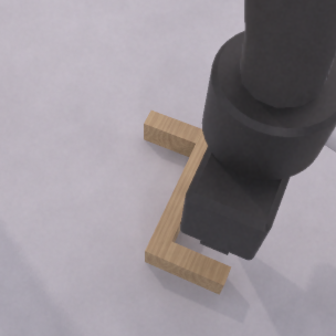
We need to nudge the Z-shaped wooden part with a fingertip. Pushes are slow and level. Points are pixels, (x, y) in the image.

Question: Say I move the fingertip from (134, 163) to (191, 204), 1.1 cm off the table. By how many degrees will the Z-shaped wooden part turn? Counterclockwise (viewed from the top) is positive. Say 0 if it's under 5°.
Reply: 0
